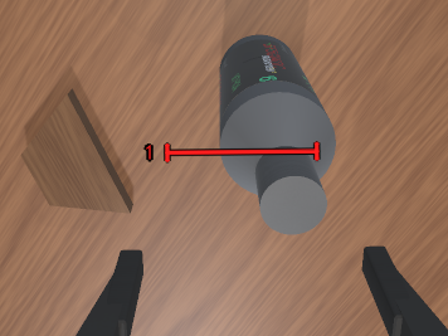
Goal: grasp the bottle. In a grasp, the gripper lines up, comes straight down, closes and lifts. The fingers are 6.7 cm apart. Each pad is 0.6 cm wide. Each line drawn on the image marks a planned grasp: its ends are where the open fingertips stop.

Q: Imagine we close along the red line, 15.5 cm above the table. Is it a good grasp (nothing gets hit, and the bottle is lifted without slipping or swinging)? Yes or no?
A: No
